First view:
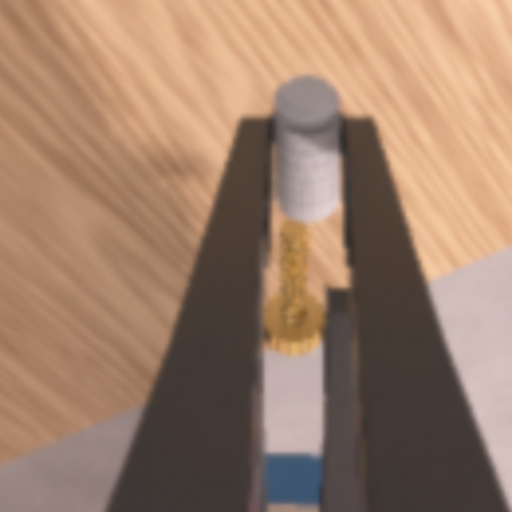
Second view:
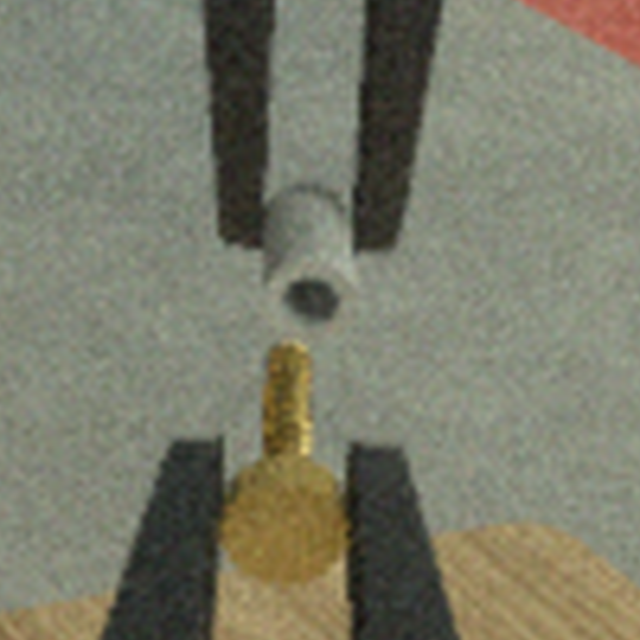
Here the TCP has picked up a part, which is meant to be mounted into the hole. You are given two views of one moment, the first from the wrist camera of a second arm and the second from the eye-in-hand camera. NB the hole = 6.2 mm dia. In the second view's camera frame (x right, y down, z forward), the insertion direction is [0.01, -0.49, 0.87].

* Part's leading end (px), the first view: (294, 228)
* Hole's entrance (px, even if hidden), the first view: (307, 198)
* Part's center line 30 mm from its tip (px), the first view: (293, 325)
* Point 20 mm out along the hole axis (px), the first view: (308, 275)
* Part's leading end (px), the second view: (288, 360)
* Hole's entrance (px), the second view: (310, 302)
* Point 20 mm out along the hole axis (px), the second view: (313, 388)
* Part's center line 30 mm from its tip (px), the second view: (284, 526)
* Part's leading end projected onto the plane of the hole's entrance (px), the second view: (287, 319)
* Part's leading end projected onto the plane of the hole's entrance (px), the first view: (293, 189)

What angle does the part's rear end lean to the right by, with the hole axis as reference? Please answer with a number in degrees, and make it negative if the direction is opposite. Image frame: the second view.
-1

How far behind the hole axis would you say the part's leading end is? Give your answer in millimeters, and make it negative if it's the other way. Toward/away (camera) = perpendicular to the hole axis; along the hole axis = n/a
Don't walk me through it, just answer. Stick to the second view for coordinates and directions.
+1.9

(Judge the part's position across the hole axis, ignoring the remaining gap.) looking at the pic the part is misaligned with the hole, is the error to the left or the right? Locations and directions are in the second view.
to the left

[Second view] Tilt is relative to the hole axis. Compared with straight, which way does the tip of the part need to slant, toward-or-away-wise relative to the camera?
Away from the camera

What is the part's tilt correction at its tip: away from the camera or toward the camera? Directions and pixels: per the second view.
The tip needs 4° away from the camera.
